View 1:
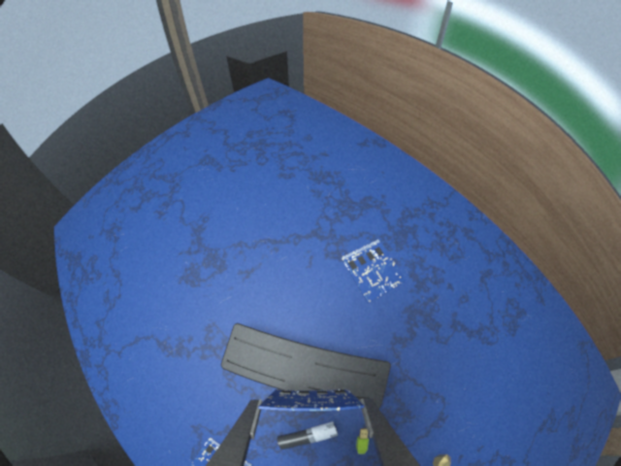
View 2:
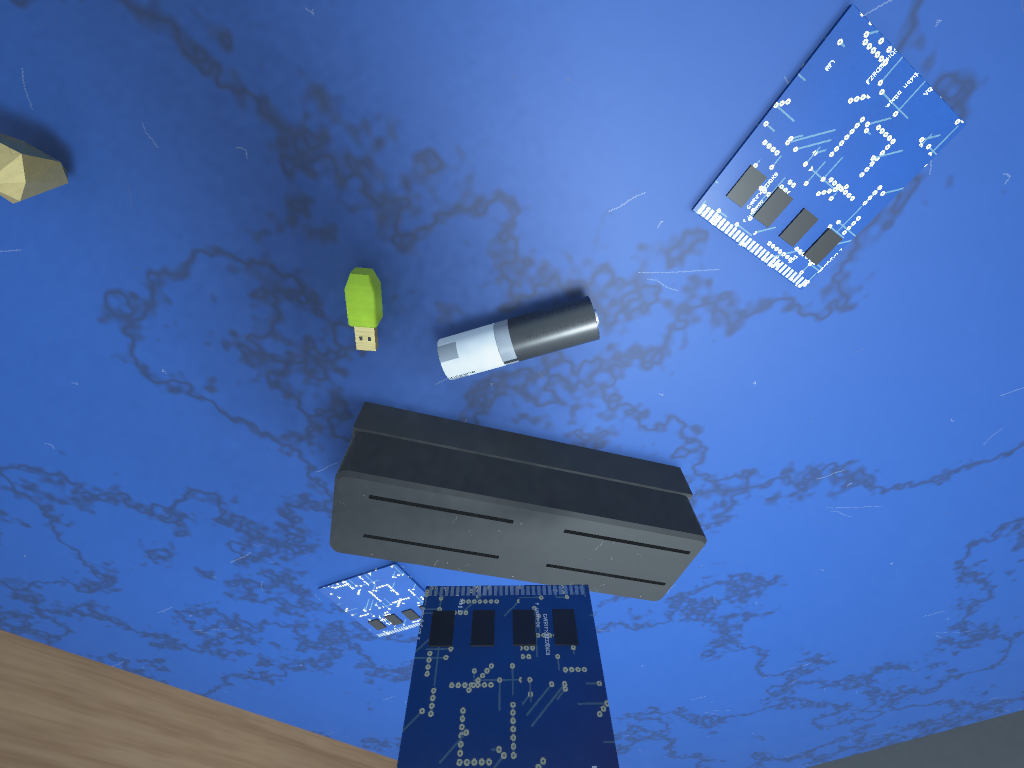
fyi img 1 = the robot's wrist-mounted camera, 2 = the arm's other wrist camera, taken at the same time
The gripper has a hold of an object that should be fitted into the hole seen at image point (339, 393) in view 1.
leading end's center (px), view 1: [311, 391]
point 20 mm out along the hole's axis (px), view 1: [341, 397]
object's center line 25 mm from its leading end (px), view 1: [311, 396]
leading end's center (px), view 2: [507, 586]
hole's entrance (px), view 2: [443, 509]
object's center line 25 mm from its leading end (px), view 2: [507, 657]
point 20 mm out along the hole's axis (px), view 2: [436, 550]
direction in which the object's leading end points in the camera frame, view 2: [-0.01, -0.55, 0.84]
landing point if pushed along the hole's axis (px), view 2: [507, 523]
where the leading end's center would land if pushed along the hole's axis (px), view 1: [311, 386]
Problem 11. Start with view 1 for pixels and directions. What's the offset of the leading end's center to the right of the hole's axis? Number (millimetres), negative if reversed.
-26.8
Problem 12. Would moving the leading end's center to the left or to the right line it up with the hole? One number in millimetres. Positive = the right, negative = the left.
26.8
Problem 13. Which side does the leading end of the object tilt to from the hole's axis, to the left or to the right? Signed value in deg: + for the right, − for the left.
0
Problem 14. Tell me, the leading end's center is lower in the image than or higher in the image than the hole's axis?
higher
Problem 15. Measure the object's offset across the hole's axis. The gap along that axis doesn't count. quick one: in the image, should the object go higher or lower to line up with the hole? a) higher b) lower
b
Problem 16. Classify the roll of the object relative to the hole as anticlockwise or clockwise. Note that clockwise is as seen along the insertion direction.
anticlockwise
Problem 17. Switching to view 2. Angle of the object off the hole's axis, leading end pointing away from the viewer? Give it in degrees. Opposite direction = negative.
0
